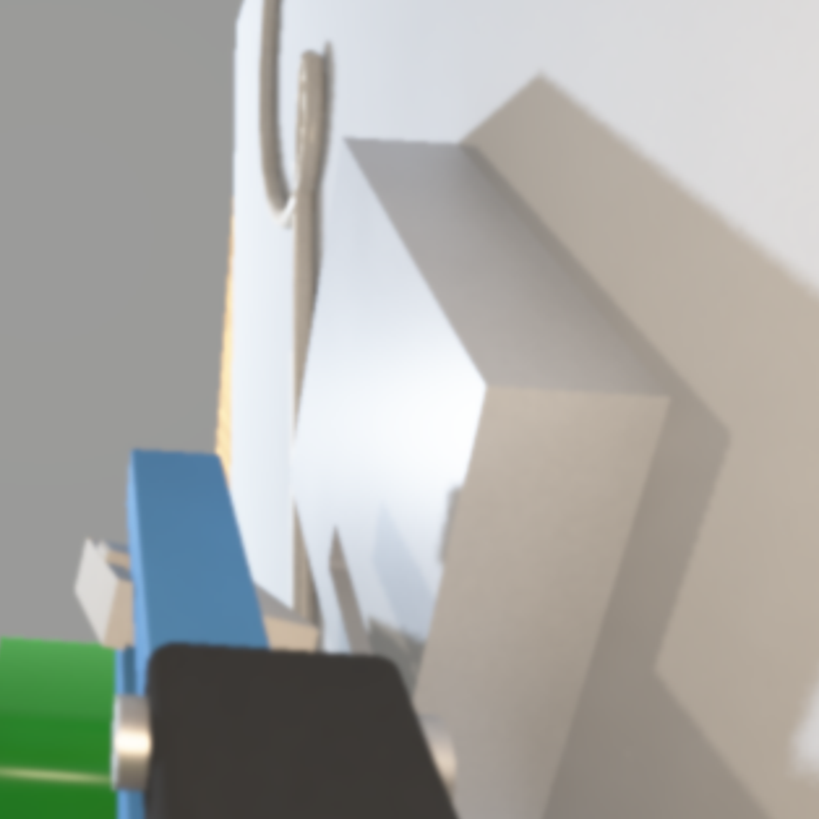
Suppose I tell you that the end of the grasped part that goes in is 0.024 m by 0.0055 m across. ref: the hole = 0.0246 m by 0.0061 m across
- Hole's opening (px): (352, 620)
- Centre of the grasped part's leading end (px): (279, 629)
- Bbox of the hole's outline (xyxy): [327, 521, 382, 736]
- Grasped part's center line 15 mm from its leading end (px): (137, 595)
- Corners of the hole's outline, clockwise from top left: (335, 521), (382, 688), (372, 736), (327, 564)
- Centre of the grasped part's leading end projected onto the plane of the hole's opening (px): (356, 634)

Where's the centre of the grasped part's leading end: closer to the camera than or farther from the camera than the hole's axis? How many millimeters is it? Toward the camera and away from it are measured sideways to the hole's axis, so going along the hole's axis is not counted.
Closer, 1 mm

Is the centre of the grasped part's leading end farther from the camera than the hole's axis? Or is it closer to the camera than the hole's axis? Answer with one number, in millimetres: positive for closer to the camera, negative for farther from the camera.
1

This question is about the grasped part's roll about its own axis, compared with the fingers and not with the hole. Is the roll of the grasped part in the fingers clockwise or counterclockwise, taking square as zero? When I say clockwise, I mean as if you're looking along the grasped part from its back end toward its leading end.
Counterclockwise

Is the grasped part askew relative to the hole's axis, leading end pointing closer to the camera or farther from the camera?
Farther

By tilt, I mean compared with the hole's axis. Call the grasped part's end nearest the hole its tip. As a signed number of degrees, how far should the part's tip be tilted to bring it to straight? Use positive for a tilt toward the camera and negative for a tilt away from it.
+7°

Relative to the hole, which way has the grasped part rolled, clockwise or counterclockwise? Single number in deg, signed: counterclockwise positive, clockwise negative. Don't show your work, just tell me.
31

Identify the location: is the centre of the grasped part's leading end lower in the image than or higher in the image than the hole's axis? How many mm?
Lower, 1 mm

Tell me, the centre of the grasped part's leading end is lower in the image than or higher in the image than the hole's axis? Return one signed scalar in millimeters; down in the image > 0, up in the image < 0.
1
